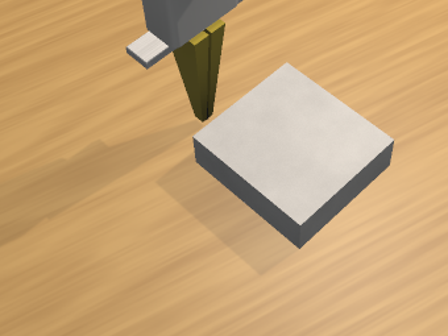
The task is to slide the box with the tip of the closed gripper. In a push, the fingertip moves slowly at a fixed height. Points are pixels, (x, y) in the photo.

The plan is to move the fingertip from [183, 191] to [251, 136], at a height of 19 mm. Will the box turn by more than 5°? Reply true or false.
true
